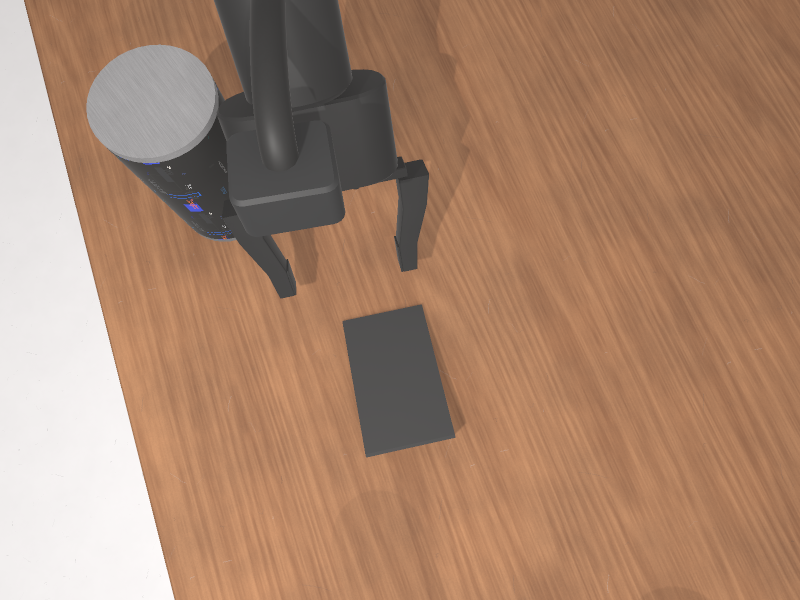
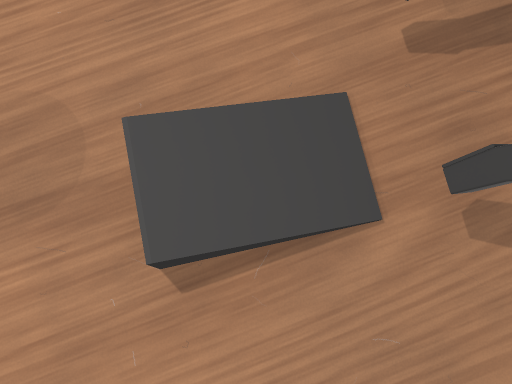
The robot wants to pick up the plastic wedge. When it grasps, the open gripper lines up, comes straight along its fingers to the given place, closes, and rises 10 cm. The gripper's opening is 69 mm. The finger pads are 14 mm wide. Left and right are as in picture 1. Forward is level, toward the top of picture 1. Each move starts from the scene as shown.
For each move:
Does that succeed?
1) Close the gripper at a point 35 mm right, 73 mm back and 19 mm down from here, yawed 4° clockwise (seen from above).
Yes
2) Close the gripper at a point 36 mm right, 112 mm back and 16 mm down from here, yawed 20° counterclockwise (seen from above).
No
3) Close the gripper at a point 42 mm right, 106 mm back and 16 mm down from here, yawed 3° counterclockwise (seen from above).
Yes
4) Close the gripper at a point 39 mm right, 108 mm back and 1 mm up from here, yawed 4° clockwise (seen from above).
No
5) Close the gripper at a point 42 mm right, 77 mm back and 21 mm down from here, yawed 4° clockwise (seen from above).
No
